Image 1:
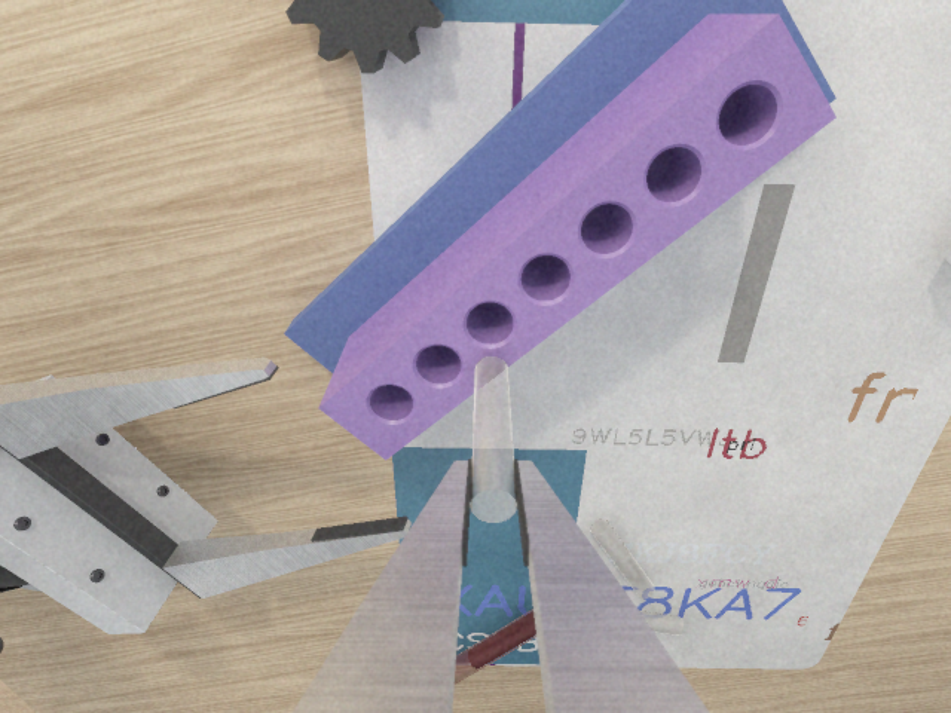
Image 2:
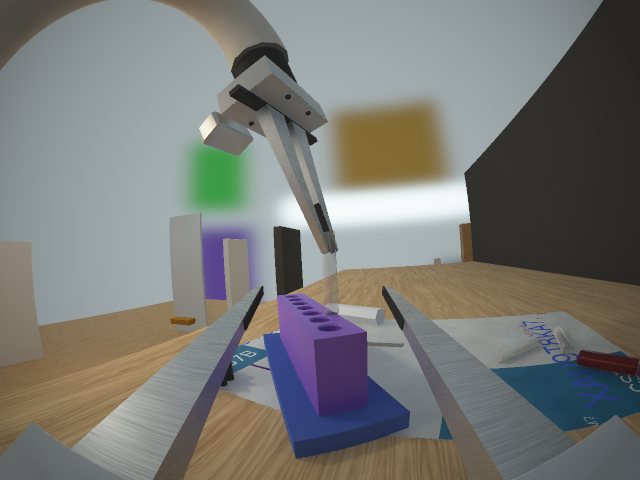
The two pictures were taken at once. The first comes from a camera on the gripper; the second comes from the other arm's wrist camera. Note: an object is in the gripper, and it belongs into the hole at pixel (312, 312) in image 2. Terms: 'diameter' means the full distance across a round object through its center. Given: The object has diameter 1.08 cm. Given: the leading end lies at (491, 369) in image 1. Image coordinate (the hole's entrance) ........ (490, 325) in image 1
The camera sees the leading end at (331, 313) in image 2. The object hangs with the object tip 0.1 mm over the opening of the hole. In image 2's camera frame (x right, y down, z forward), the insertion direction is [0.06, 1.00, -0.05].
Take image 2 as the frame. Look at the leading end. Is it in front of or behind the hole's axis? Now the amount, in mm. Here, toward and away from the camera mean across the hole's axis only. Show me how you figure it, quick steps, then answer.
Image 2: leading end at (331, 313), hole at (312, 312)
Image 1: leading end at (491, 369), hole at (490, 325)
Let g be the gap along the axis, d the offset away from image 2's camera, and s the offset to the right in image 2
s ≈ 14.5 mm
In image 2 it looks -1.4 mm out along the axis: 0.98 g + 0.22 d - 0.01 s = -1.4
In image 1 it looks 0.4 mm across the axis (right is positive): 0.9 d + 0.44 s = 0.4
Solving: g = 0.2 mm, d = -6.6 mm
=> 6.6 mm in front
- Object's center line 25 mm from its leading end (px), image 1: (492, 414)
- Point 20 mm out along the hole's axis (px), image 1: (490, 358)
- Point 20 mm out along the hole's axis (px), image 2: (311, 287)
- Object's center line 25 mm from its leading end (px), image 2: (330, 280)
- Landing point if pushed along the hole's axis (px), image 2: (331, 313)
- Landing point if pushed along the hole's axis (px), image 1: (491, 368)
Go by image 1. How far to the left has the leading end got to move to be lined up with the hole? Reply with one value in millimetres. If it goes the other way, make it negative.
0.3
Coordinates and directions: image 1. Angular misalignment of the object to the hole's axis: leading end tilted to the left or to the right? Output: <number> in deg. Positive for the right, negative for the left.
0
